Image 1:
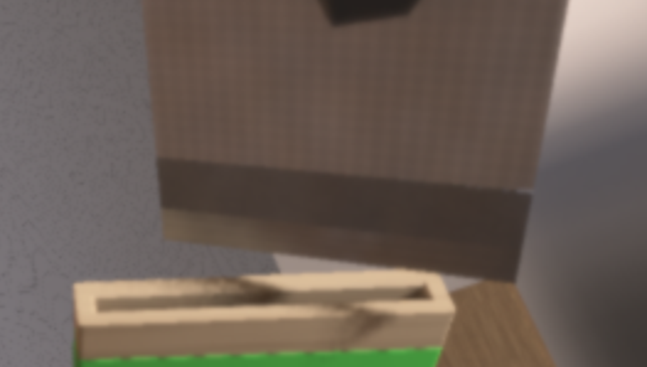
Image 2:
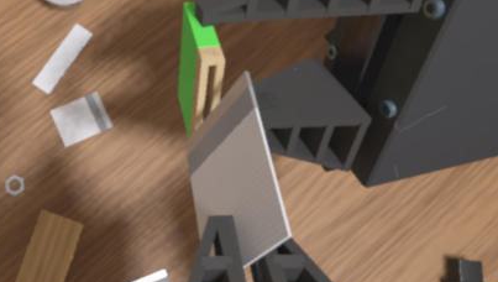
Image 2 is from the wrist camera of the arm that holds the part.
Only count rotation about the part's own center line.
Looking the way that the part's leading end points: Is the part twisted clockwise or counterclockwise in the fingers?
Clockwise
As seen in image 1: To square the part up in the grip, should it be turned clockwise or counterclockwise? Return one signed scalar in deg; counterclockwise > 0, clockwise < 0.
22
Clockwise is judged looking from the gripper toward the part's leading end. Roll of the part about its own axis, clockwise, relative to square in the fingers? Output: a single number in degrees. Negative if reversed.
22
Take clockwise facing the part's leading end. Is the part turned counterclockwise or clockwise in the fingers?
Counterclockwise
